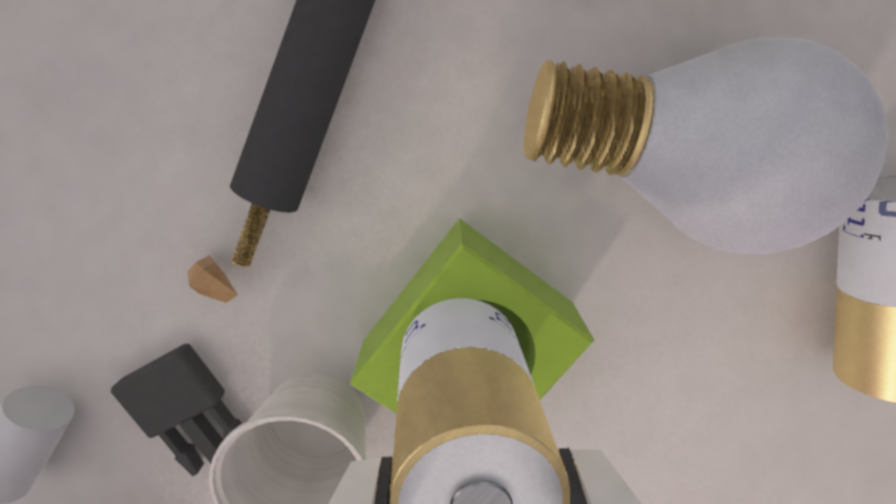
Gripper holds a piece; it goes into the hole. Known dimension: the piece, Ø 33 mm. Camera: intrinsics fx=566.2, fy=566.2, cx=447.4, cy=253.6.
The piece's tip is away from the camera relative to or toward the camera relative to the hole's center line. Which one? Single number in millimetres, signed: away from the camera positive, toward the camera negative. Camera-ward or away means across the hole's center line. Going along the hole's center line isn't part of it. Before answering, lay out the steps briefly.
Tip at (459, 352), hole at (474, 356)
Gap along the axis ≈ 0.7 mm
Pushed straight in, it lands at (459, 351)
Its miss has a component of 6.7 px toward the camera
Scale that way ≈ 3.17 px/mm
Offset = 6.7 / 3.17 = 2.1 mm
=> -2.1

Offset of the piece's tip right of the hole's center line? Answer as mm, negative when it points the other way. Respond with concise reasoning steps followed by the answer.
Tip at (459, 352), hole at (474, 356)
Gap along the axis ≈ 0.7 mm
Pushed straight in, it lands at (459, 351)
Its miss has a component of 14.3 px left
Scale that way ≈ 3.51 px/mm
Offset = 14.3 / 3.51 = 4.1 mm
=> -4.1

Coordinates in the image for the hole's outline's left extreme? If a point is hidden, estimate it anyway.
(413, 361)

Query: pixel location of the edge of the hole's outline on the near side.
(470, 300)

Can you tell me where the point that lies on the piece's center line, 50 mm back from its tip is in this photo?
(475, 466)

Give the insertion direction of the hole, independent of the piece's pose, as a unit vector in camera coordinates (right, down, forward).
[-0.01, -0.29, 0.96]

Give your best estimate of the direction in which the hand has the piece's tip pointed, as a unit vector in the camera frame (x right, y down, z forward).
[-0.04, -0.29, 0.96]

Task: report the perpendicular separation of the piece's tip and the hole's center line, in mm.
4.6 mm
